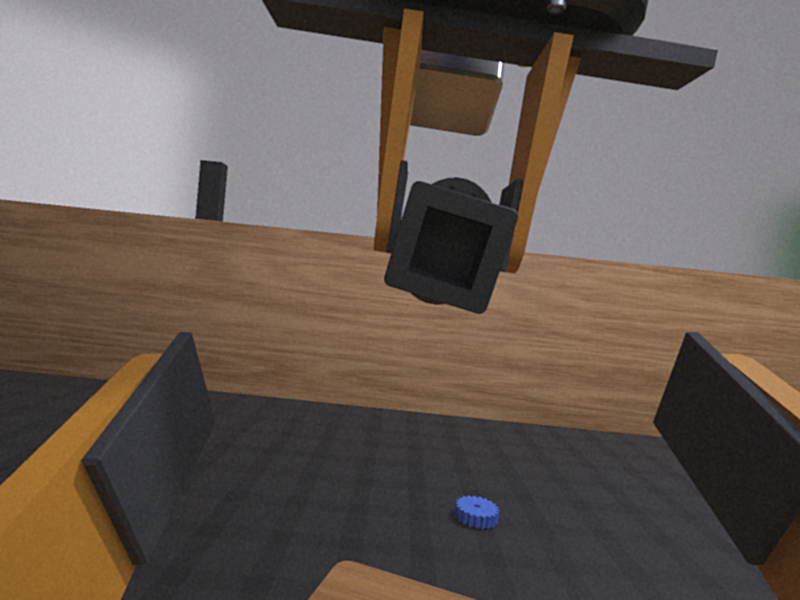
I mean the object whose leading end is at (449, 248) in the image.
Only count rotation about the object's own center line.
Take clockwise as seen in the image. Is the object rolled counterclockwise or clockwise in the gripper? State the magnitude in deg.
8 deg clockwise

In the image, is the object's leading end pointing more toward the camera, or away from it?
Toward

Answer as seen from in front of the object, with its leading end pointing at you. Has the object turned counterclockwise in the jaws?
No

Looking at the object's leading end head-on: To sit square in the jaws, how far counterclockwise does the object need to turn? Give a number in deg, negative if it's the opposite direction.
+8
